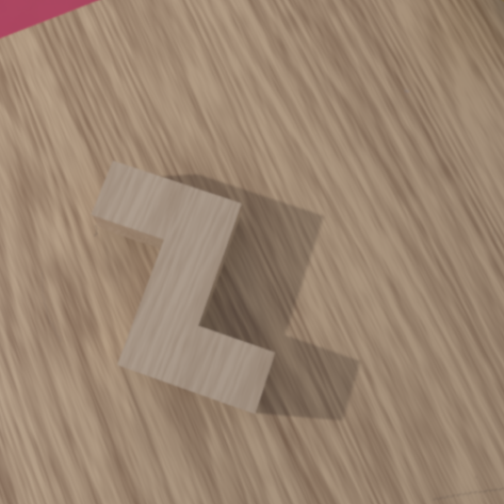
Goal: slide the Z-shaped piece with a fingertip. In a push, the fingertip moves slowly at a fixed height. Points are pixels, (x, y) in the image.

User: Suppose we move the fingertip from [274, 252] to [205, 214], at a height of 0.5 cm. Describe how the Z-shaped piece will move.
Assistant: It slides, and turns counterclockwise by about 20° (seen from above).
